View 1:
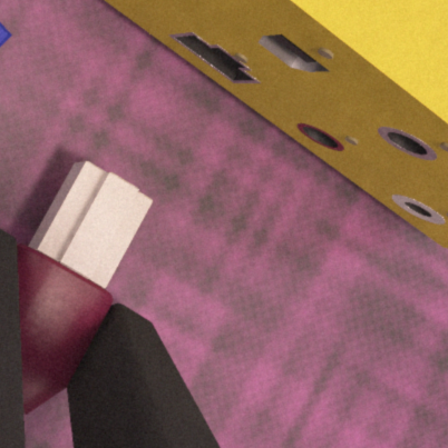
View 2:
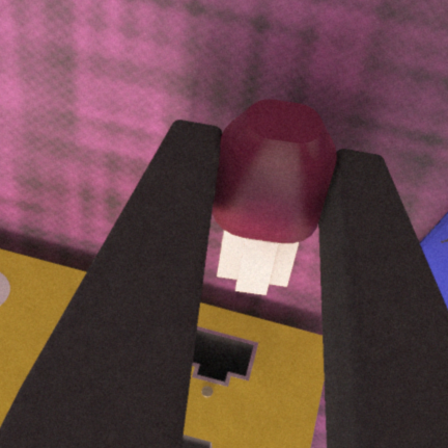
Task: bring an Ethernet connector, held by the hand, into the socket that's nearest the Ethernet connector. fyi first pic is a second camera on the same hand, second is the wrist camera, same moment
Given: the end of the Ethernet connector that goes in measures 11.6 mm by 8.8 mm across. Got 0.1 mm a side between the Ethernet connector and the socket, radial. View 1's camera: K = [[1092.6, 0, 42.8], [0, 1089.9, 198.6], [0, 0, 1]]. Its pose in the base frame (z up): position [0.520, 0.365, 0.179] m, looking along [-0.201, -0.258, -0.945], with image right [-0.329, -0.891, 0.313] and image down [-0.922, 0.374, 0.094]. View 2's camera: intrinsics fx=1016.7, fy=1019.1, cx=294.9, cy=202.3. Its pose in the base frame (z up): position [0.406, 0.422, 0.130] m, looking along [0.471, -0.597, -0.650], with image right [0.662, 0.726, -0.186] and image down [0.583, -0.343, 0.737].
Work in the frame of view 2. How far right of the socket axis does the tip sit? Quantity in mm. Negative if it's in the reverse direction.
2.2

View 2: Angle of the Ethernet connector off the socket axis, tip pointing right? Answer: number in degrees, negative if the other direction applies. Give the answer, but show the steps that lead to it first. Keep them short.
Tip at [253, 265]
30 mm back along its center line: [278, 149]
If it were straight, that would be at [285, 144]
The difference has a component of 5.4 px left
At about 6.99 px/mm, that's 5.4 / 6.99 = 0.8 mm
Its tail end leans asin(0.8 / 30) = 2° that way, so its tip points right
Answer: 2

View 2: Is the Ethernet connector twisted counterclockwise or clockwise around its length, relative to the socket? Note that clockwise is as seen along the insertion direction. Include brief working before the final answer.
Across its tip, its midline runs from [219, 260] to [288, 270]
Matched to the socket, that would run from [219, 257] to [287, 274]
So it's rolled about 7° counterclockwise
Answer: Counterclockwise

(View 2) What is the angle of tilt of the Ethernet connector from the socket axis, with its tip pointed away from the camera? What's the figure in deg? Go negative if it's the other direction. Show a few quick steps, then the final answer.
Tip at [253, 265]
30 mm back along its center line: [278, 149]
If it were straight, that would be at [285, 144]
The difference has a component of 5.8 px towards the camera
At about 5.1 px/mm, that's 5.8 / 5.1 = 1.1 mm
Its tail end leans asin(1.1 / 30) = 2° that way, so its tip points away from the camera
Answer: 2

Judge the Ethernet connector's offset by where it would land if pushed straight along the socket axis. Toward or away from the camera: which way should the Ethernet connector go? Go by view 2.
Toward the camera

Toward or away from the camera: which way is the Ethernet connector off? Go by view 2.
Away from the camera

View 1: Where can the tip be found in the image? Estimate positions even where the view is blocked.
[113, 180]

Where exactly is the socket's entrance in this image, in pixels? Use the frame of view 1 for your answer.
[214, 58]

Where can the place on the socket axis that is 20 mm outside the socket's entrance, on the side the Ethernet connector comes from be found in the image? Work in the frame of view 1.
[145, 173]

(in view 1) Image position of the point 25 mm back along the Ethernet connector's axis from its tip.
[32, 329]

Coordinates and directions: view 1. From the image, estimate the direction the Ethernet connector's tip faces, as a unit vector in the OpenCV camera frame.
[0.48, -0.87, 0.11]

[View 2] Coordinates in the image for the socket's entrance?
[218, 352]

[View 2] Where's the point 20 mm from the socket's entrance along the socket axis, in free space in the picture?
[233, 290]

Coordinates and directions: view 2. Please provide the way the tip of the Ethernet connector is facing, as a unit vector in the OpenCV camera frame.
[-0.15, 0.60, 0.78]

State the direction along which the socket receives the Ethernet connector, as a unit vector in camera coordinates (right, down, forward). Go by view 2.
[-0.18, 0.62, 0.76]

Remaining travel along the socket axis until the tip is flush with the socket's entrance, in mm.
22.8 mm

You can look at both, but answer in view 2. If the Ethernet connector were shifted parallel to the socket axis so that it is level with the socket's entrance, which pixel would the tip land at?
[234, 337]

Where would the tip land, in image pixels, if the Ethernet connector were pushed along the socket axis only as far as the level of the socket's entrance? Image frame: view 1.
[191, 51]

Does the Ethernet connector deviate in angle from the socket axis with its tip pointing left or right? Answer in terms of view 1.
Left

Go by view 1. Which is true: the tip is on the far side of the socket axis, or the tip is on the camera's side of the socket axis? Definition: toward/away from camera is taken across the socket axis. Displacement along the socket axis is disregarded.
Far side

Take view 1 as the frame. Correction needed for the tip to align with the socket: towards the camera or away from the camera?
Towards
